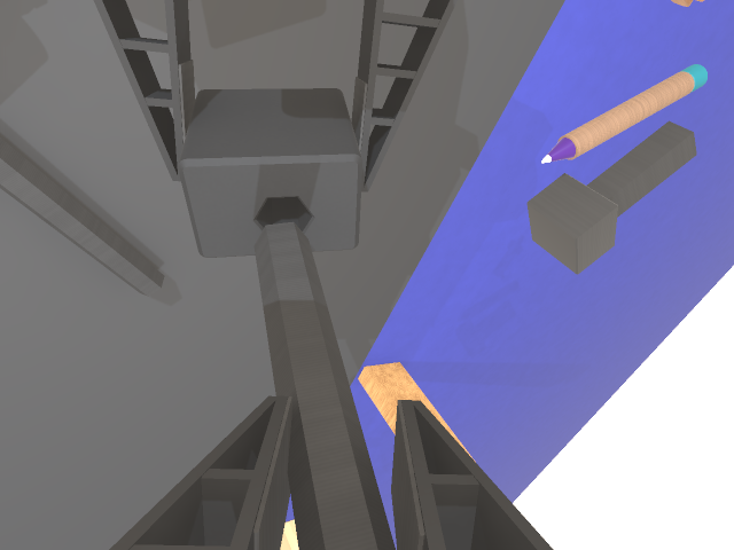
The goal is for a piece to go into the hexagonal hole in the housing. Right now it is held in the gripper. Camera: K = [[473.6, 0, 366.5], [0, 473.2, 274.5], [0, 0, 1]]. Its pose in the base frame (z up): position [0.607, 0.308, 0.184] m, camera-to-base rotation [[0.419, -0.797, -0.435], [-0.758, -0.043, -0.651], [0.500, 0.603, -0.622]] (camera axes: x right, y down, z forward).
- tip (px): (281, 242)
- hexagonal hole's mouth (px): (284, 219)
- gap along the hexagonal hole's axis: 5 mm
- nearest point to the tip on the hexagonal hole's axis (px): (285, 232)
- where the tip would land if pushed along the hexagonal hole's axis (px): (281, 229)

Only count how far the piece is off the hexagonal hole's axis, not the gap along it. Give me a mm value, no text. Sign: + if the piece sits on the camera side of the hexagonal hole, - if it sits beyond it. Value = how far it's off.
-3

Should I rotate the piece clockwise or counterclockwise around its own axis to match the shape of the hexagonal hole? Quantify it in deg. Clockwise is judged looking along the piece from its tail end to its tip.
0 degrees

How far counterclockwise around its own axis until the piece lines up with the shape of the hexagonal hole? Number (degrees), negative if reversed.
0

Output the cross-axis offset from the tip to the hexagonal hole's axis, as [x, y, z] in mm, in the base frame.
[3.2, 0.5, 0.4]

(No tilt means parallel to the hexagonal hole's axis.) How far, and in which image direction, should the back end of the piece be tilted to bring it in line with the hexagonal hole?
6° to the left

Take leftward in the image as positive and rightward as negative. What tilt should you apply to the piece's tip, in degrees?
-6°

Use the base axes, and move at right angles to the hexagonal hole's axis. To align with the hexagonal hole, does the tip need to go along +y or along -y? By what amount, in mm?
0 mm

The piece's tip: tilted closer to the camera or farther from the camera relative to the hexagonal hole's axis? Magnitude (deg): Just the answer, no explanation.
0 degrees

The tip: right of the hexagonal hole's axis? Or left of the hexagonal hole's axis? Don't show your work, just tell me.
left

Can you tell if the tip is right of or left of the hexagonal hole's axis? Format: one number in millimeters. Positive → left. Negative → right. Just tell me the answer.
1

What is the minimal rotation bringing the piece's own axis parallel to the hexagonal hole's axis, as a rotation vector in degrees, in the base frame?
[-6, -3, 0]
